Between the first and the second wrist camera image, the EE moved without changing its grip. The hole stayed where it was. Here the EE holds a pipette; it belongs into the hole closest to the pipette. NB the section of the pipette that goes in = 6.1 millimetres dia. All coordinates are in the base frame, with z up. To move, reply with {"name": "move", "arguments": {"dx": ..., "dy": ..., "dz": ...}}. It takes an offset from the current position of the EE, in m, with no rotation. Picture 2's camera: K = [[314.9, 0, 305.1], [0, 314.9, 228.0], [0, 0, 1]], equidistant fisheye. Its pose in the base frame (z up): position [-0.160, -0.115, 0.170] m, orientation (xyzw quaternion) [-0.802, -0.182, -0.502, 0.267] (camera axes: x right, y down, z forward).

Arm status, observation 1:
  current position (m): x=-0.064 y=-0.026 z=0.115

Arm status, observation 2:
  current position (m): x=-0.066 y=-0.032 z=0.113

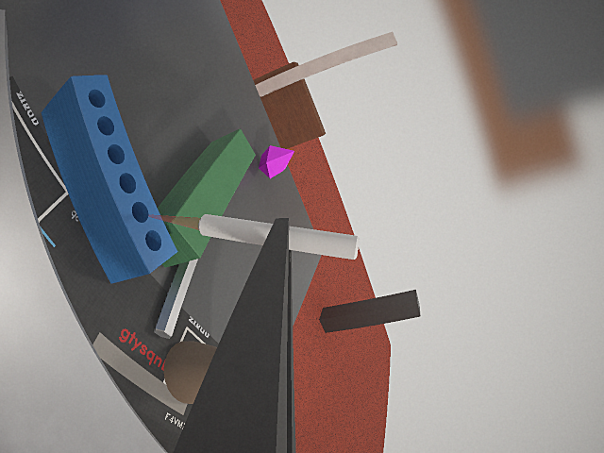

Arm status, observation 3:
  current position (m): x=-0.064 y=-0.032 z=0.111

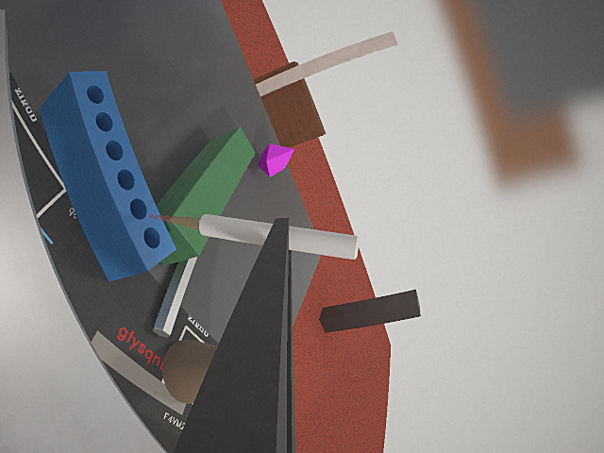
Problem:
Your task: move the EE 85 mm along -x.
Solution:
{"name": "move", "arguments": {"dx": -0.085, "dy": 0.000, "dz": 0.000}}
